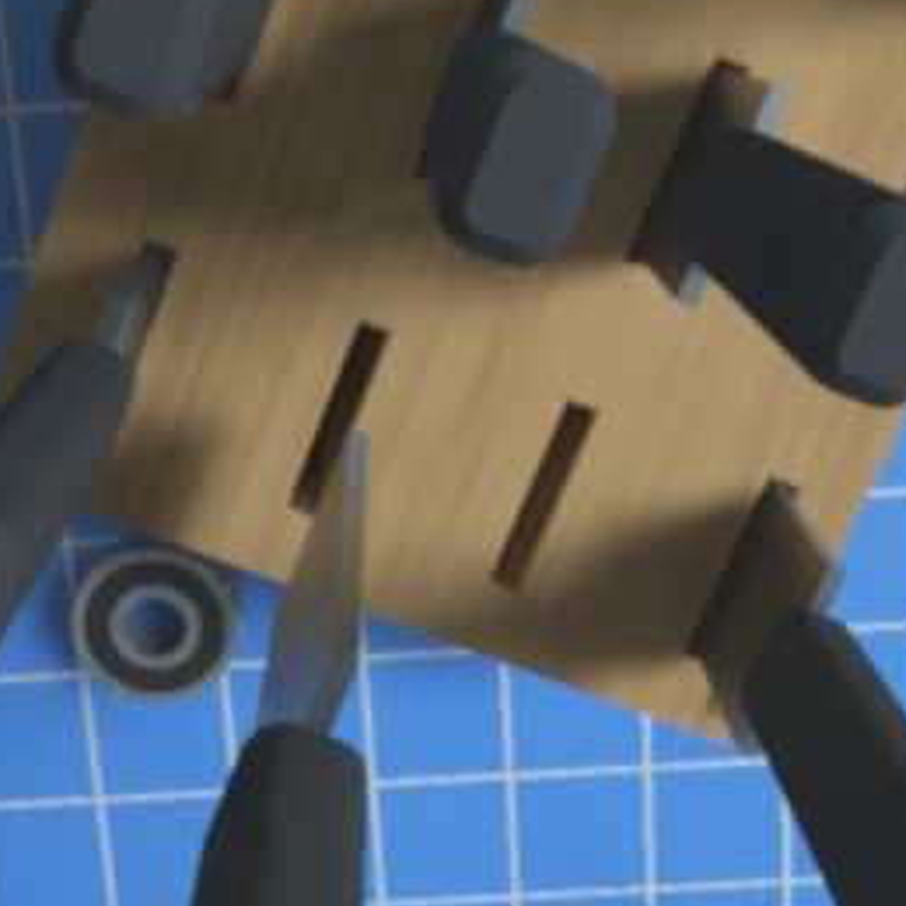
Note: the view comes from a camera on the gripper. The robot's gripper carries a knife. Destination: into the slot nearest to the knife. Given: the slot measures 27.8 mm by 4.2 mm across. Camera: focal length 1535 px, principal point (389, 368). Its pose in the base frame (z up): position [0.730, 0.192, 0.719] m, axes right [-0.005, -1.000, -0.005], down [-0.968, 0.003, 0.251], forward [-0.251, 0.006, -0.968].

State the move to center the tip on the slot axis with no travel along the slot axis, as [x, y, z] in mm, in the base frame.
[5.4, -0.9, 0.0]

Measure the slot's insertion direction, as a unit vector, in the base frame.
[0.00, 0.00, -1.00]

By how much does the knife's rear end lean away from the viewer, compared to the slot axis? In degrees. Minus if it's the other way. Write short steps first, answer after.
Tip at (323, 505)
50 mm back along its center line: (300, 687)
If it were straight, that would be at (297, 690)
The difference has a component of 3.1 px toward the viewer
At about 10.03 px/mm, that's 3.1 / 10.03 = 0.3 mm
Its rear end leans asin(0.3 / 50) = 0° that way
Answer: 0

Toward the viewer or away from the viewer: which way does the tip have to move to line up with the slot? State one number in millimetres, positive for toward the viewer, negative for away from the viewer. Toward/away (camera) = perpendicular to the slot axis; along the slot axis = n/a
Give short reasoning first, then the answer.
Tip at (323, 505), slot at (335, 422)
Gap along the axis ≈ 18.0 mm
Pushed straight in, it lands at (329, 460)
Its miss has a component of 38.9 px away from the viewer
Scale that way ≈ 7.15 px/mm
Offset = 38.9 / 7.15 = 5.4 mm
Answer: 5.4

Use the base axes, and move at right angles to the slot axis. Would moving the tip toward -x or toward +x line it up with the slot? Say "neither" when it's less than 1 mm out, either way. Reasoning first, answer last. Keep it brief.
Move to the right ≈ 0.1 mm, along [-0.14, -0.99, 0.00]
Move away from the viewer ≈ -5.4 mm, along [-0.99, 0.14, 0.00]
x: 0.1 × -0.14 + -5.4 × -0.99 = 5.3 mm
Answer: +x

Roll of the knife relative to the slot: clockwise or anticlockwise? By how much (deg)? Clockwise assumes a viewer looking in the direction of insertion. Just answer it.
0°

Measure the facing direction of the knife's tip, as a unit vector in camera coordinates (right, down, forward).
[0.00, -0.25, 0.97]

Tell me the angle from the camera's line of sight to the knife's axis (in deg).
19
